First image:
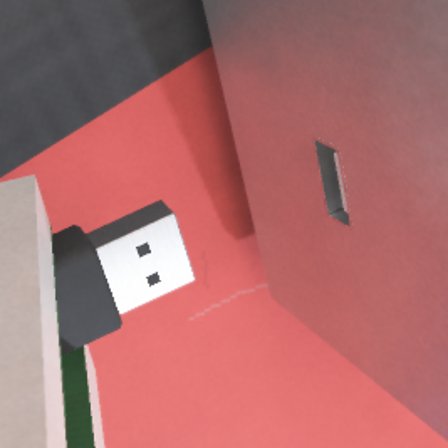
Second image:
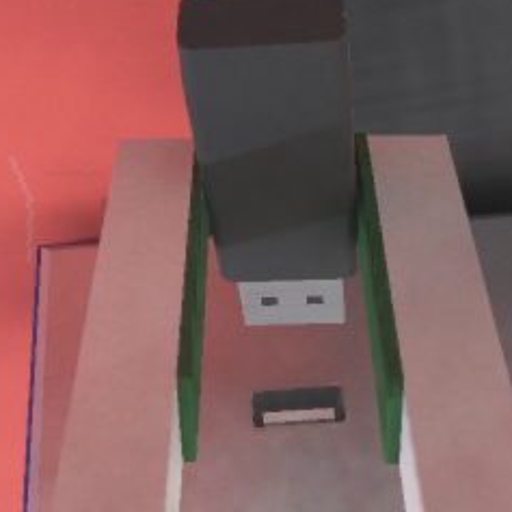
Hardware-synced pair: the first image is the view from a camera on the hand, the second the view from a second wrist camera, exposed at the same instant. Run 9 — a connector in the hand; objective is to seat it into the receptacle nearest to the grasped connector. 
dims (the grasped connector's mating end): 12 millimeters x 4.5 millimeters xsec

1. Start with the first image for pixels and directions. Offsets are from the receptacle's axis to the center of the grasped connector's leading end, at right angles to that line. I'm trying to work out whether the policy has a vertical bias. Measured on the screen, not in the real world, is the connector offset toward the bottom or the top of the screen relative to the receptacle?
Top

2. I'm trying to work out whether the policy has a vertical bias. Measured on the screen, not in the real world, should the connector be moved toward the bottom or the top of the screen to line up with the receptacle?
Bottom

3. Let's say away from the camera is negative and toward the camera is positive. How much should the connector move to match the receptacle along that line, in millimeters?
+2.5 mm

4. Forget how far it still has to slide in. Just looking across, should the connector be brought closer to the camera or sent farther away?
closer

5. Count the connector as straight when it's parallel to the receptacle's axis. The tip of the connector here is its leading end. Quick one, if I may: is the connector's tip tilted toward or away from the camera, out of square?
Toward

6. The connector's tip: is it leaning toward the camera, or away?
toward

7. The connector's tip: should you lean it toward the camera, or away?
away
